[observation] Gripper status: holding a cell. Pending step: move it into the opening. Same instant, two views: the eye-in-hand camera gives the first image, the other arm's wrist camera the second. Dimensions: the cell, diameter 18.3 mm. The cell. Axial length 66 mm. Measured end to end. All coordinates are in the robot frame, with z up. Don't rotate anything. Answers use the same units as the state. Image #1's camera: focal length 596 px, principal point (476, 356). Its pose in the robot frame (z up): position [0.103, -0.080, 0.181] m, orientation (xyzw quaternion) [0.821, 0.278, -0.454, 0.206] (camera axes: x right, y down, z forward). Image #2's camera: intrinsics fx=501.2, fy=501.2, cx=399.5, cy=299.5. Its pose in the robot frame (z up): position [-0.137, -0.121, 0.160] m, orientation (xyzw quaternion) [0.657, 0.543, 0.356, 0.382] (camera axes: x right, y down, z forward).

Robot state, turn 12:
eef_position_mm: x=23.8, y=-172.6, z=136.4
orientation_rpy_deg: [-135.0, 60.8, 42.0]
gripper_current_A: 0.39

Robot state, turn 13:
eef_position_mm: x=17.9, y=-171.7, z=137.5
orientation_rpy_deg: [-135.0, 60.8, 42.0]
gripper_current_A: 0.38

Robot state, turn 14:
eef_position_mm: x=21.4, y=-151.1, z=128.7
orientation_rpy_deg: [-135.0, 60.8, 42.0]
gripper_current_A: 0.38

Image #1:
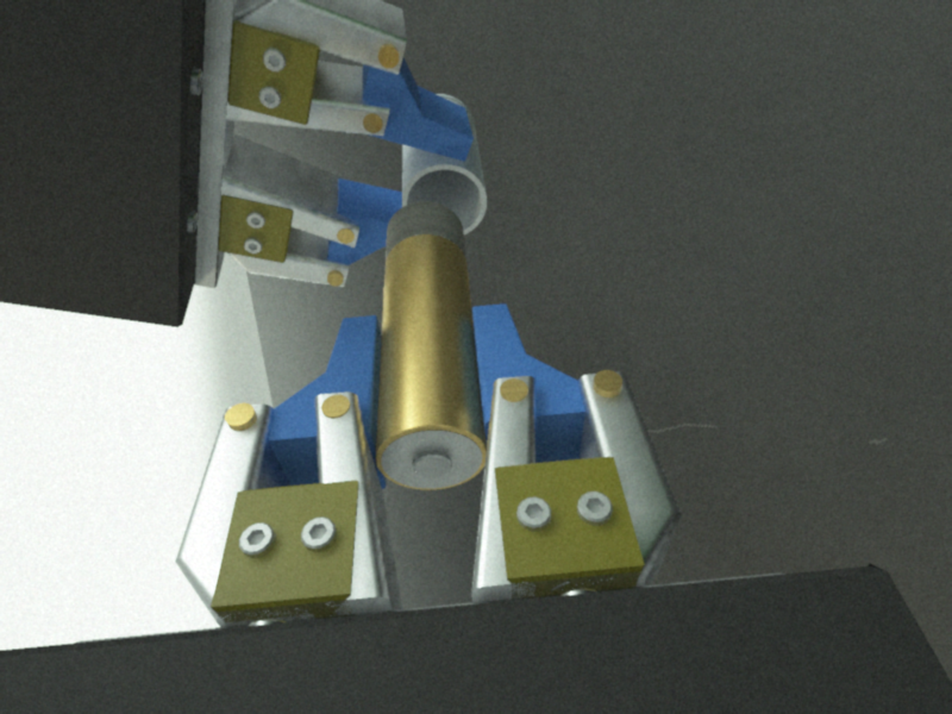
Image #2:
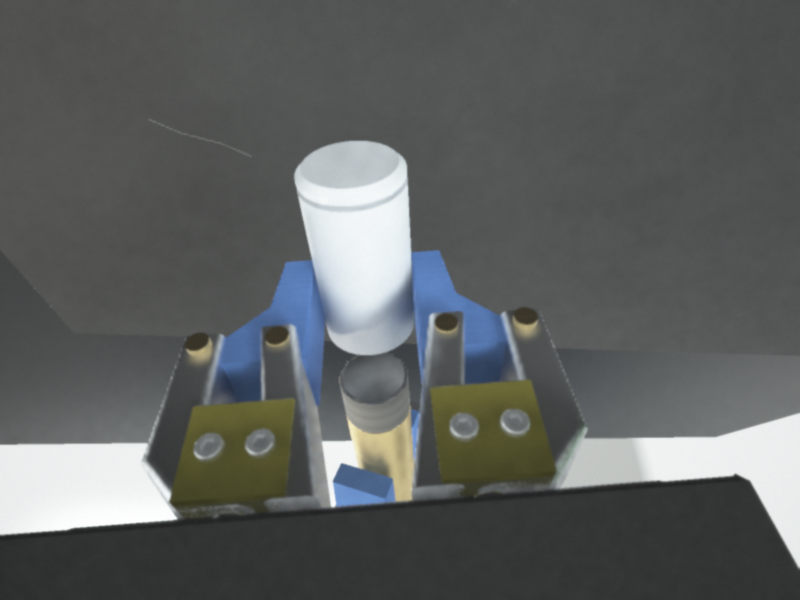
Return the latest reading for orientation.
[-135.0, 60.8, 42.0]

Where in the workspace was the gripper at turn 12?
x=23.8, y=-172.6, z=136.4

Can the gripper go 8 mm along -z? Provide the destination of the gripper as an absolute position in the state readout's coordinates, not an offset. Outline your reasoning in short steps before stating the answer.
Now at x=21.4, y=-151.1, z=128.7
Move by x=0.0, y=0.0, z=-8.0
x: 21.4 + 0.0 = 21.4
y: -151.1 + 0.0 = -151.1
z: 128.7 - 8.0 = 120.7
Answer: x=21.4, y=-151.1, z=120.7
